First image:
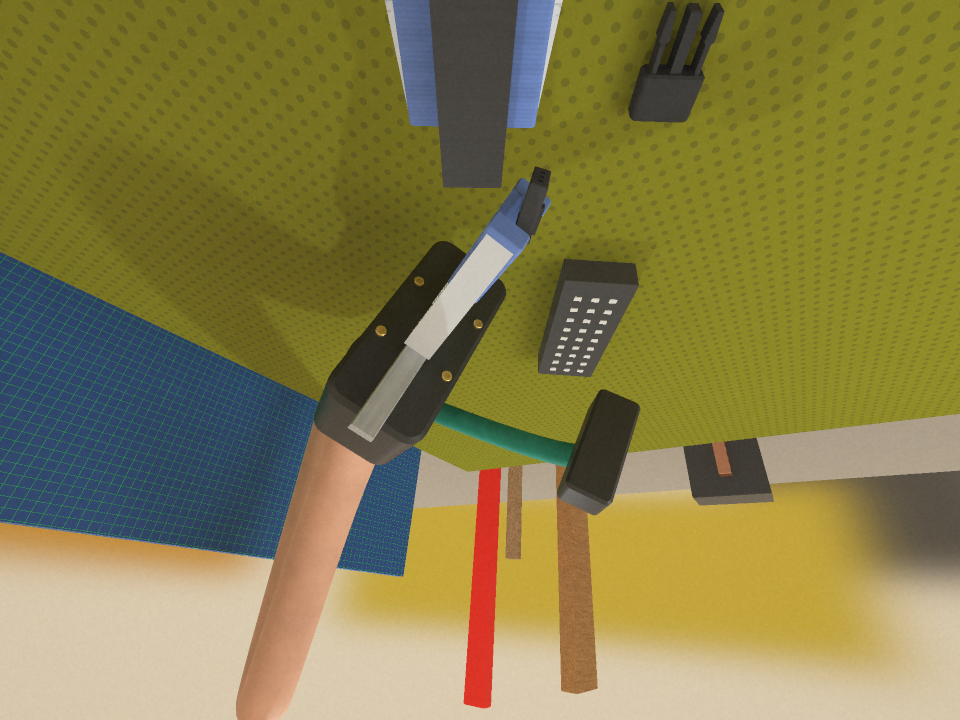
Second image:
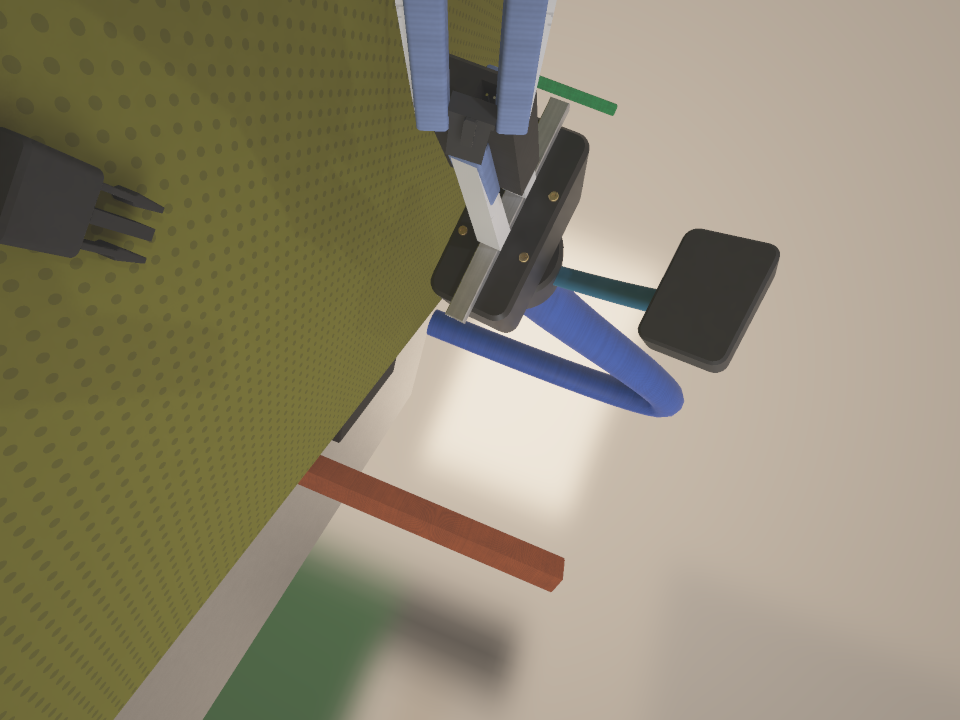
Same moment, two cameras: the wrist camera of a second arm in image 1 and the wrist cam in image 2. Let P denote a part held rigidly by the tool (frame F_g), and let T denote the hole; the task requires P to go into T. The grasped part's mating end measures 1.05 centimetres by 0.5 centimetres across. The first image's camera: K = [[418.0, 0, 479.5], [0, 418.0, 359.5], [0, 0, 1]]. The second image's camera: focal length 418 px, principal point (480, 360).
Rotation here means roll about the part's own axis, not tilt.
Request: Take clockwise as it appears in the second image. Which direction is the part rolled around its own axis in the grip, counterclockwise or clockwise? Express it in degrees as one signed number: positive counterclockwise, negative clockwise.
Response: -12
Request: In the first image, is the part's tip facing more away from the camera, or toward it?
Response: Toward
